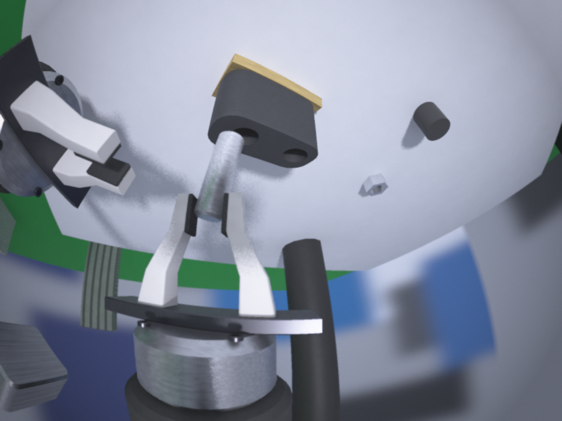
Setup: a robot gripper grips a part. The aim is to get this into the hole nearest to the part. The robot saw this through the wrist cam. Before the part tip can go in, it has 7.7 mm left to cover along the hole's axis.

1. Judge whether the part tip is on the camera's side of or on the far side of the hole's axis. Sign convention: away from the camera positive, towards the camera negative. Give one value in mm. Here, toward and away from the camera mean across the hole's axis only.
-8.7
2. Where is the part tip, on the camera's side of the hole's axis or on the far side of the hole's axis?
Camera's side
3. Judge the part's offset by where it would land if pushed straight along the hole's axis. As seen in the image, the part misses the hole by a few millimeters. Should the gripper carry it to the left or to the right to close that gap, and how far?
To the right, 6.6 mm
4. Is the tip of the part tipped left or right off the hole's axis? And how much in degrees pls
Right, 9°
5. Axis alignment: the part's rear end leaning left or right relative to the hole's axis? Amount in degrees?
Left, 9°
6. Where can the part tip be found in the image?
(232, 137)
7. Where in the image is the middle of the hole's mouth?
(244, 136)
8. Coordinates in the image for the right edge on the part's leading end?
(242, 139)
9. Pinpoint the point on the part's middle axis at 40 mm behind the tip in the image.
(209, 210)
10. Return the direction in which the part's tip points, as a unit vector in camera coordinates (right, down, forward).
[0.16, -0.93, 0.32]
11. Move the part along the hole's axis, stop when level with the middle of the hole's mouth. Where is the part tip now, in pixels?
(233, 126)
